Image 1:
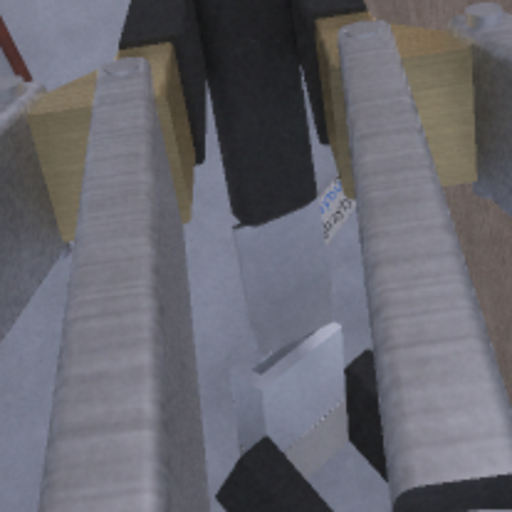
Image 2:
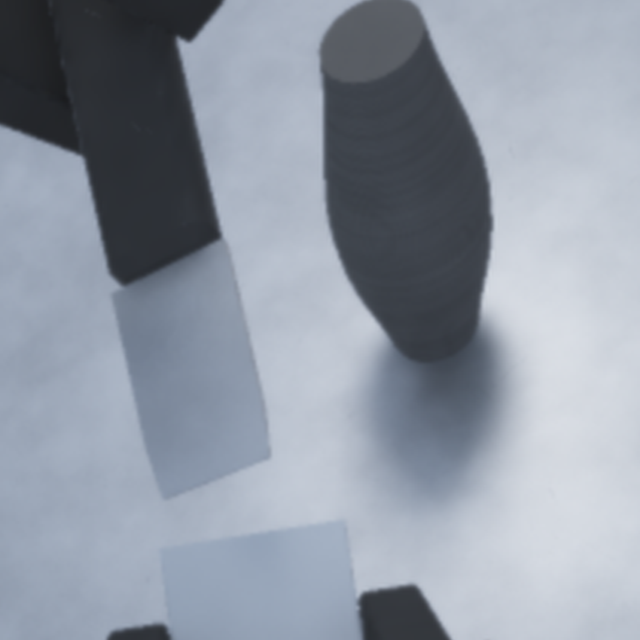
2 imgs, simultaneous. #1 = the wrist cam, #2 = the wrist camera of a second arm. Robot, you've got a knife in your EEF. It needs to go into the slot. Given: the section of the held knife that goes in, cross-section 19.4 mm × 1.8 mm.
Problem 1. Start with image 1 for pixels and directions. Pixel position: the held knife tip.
[296, 338]
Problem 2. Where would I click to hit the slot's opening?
[286, 347]
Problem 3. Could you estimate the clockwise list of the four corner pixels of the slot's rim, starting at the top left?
[252, 368], [310, 323], [319, 328], [261, 373]
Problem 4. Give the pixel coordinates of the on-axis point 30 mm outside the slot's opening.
[276, 234]
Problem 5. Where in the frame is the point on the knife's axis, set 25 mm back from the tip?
[281, 242]
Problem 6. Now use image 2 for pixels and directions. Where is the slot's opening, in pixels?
[253, 545]
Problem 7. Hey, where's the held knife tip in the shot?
[216, 478]
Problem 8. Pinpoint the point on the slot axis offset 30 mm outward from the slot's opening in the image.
[226, 356]
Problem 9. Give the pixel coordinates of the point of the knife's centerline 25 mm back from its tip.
[179, 318]
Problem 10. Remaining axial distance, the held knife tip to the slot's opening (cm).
0.83 cm
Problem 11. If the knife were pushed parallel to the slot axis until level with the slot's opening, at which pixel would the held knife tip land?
[223, 533]
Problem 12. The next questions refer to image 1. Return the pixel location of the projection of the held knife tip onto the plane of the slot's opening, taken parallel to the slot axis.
[299, 369]
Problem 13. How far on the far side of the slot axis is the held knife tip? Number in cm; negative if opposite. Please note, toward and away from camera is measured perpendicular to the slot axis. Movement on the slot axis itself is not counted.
-0.78
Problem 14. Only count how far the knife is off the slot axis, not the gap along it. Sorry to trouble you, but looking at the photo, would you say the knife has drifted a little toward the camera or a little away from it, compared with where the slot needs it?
toward
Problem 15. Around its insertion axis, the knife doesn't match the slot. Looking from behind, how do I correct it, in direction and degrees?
Counter-clockwise by 20°
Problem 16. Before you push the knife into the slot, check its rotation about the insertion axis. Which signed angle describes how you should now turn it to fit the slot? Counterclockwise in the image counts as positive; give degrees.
+20°
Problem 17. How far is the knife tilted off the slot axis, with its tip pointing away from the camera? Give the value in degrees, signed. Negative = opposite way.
3
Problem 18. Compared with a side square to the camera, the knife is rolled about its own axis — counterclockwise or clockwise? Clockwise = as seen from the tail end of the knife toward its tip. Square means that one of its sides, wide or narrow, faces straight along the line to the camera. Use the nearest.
Counterclockwise
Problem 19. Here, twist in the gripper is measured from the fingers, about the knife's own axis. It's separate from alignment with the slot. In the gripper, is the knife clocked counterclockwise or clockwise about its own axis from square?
Counterclockwise
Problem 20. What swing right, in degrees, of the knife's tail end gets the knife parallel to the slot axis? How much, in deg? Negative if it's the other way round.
3
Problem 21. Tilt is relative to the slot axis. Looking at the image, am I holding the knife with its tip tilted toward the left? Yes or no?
No
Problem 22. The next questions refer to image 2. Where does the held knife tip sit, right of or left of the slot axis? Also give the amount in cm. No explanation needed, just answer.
0.42 cm left
